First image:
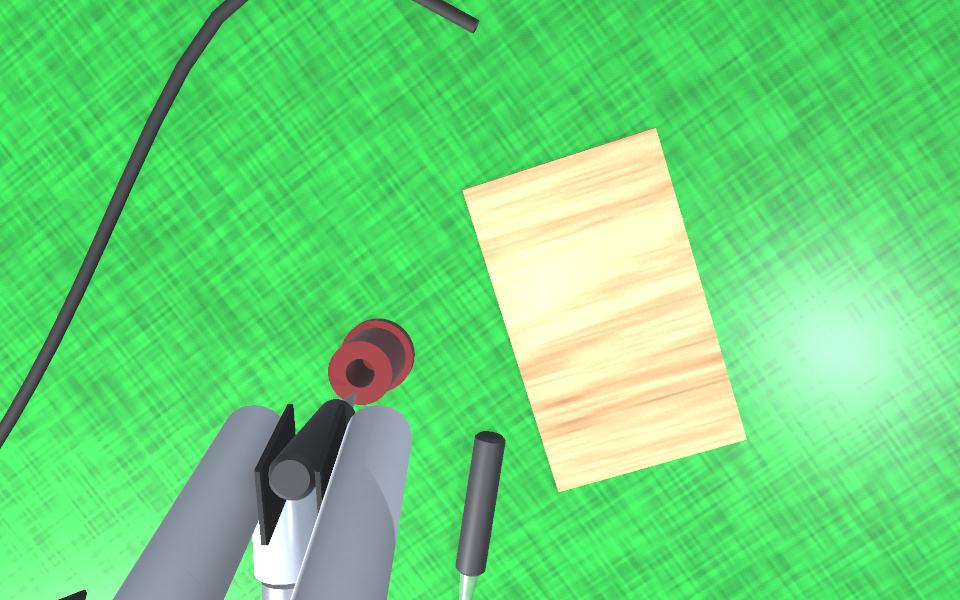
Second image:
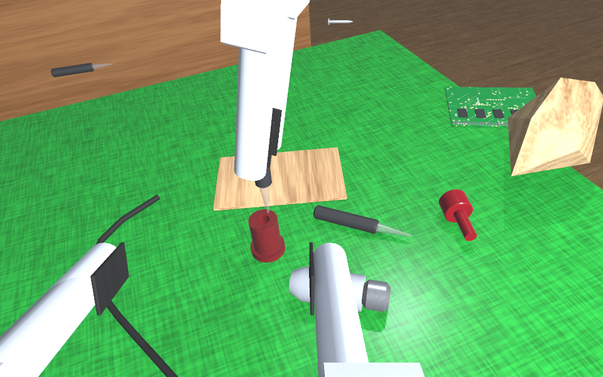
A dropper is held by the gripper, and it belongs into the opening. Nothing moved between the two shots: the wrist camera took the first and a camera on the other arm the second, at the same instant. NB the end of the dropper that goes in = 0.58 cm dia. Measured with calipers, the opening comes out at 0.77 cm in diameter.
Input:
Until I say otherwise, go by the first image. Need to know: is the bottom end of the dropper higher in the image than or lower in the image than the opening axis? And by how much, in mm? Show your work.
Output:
Tip at [354, 395], opening at [360, 373]
Gap along the axis ≈ 6.9 mm
Pushed straight in, it lands at [360, 388]
Its miss has a component of 15.4 px down in the image
Scale that way ≈ 3.72 px/mm
Offset = 15.4 / 3.72 = 4.1 mm
So: 4.1 mm lower

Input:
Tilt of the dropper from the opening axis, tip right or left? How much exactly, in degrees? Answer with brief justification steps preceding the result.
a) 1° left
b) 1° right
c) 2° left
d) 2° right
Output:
Tip at [354, 395]
50 mm back along its center line: [308, 455]
If it were straight, that would be at [299, 455]
The difference has a component of 8.8 px right
At about 4.98 px/mm, that's 8.8 / 4.98 = 1.8 mm
Its back end leans asin(1.8 / 50) = 2° that way, so its tip points left
So: c
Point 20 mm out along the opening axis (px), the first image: [342, 391]
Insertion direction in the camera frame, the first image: [0.07, -0.13, 0.99]
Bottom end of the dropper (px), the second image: [268, 212]
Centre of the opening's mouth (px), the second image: [262, 219]
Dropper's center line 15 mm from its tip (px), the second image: [265, 192]
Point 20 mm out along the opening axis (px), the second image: [258, 194]
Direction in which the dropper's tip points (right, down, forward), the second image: [0.06, 0.76, 0.65]
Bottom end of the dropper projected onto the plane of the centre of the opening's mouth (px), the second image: [269, 220]
